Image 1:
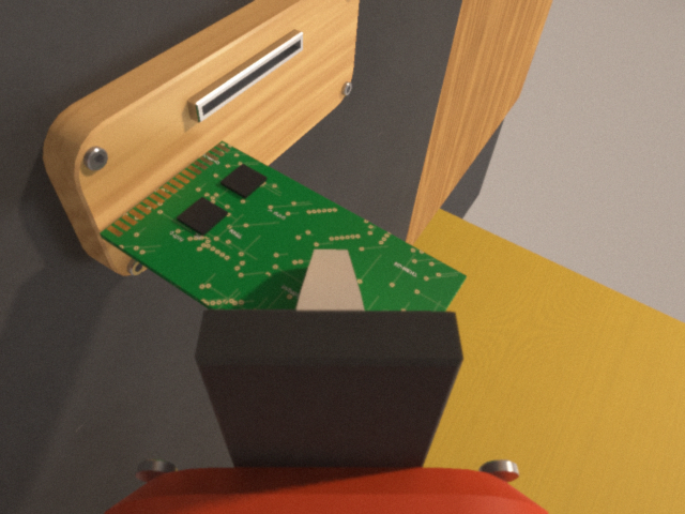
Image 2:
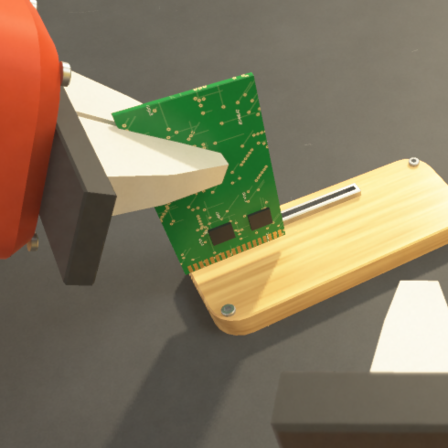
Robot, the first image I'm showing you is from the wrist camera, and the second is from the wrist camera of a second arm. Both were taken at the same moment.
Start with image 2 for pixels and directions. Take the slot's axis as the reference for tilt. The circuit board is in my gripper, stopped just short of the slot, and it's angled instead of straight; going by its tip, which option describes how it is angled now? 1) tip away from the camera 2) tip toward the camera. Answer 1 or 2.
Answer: 1
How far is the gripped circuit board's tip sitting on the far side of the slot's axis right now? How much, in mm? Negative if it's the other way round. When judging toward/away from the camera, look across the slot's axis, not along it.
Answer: -19.2
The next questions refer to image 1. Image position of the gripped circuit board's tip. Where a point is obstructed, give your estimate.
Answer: (166, 184)
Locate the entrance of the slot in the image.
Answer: (255, 74)
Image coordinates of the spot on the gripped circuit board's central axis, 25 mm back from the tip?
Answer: (252, 236)
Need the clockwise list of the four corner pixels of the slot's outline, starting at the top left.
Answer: (201, 106), (300, 38), (300, 47), (203, 116)
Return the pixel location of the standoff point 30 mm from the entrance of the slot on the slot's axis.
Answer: (356, 118)
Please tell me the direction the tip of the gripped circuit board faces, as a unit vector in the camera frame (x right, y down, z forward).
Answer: [-0.83, -0.49, 0.26]
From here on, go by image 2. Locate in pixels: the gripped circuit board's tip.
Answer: (236, 253)
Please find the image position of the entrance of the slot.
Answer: (311, 204)
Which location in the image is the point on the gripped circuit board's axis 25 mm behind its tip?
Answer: (221, 205)
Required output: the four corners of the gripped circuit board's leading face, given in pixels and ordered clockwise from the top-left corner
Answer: (184, 272), (283, 232), (285, 235), (185, 275)
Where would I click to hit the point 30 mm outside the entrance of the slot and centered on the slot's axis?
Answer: (301, 142)
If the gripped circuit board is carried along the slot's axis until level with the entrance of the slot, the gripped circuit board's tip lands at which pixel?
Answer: (237, 255)
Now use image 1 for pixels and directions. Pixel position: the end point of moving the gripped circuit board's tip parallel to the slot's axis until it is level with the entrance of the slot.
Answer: (162, 182)
